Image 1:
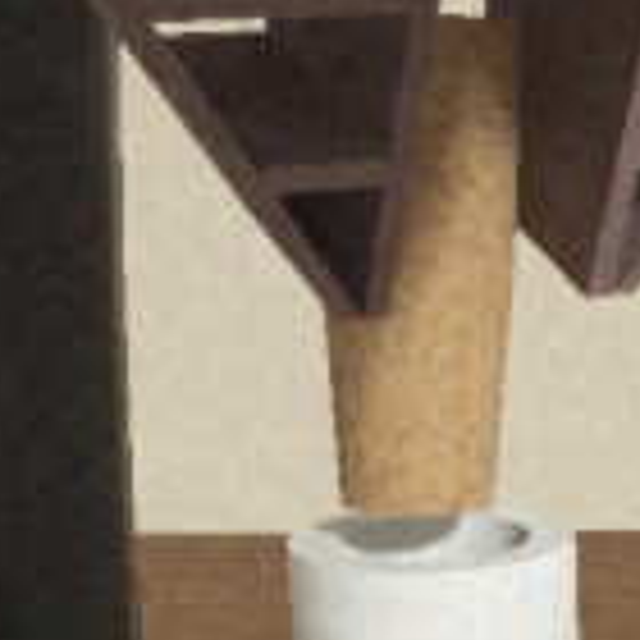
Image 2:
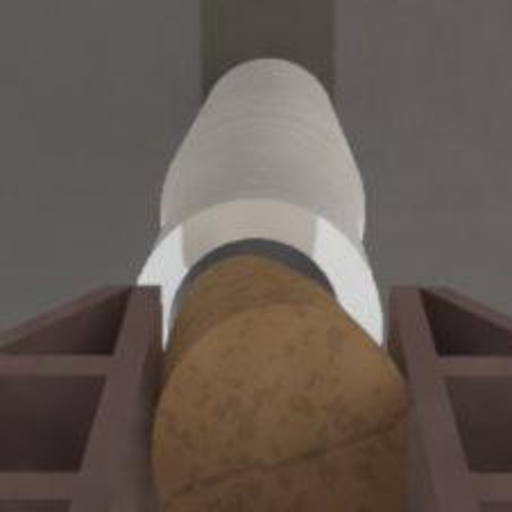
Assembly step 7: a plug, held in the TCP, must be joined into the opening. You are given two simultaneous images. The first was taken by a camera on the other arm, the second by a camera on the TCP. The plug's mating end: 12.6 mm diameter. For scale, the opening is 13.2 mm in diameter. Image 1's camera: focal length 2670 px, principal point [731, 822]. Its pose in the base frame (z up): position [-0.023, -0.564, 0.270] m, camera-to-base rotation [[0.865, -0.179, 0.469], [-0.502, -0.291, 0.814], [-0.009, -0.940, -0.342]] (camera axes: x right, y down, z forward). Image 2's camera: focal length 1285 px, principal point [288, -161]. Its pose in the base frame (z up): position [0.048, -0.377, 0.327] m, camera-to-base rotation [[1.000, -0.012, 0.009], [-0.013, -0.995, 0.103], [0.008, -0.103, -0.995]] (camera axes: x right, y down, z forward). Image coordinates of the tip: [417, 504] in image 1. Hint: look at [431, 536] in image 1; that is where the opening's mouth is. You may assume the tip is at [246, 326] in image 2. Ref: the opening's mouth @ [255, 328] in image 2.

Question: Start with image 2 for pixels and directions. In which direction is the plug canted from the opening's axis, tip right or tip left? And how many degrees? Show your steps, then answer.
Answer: Tip at [246, 326]
30 mm back along its center line: [284, 439]
If it were straight, that would be at [232, 490]
The difference has a component of 51.9 px right
At about 19.91 px/mm, that's 51.9 / 19.91 = 2.6 mm
Its tail end leans asin(2.6 / 30) = 5° that way, so its tip points left
So: 5 degrees left
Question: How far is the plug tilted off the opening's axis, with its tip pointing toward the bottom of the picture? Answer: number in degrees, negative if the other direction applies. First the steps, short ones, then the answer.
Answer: Tip at [246, 326]
30 mm back along its center line: [284, 439]
If it were straight, that would be at [232, 490]
The difference has a component of 49.4 px toward the top of the picture
At about 20.8 px/mm, that's 49.4 / 20.8 = 2.4 mm
Its tail end leans asin(2.4 / 30) = 5° that way, so its tip points toward the bottom of the picture
So: 5
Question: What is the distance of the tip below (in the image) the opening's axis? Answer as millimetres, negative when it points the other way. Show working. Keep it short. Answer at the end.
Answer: Tip at [246, 326], opening at [255, 328]
Gap along the axis ≈ 2.1 mm
Pushed straight in, it lands at [247, 318]
Its miss has a component of 9.6 px toward the top of the picture
Scale that way ≈ 13.8 px/mm
Offset = 9.6 / 13.8 = 0.7 mm
So: -0.7
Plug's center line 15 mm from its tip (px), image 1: [417, 273]
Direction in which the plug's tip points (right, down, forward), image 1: [-0.03, 0.97, 0.23]
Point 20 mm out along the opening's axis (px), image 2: [249, 420]
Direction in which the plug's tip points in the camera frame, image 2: [-0.10, 0.18, 0.98]
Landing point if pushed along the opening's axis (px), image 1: [418, 535]
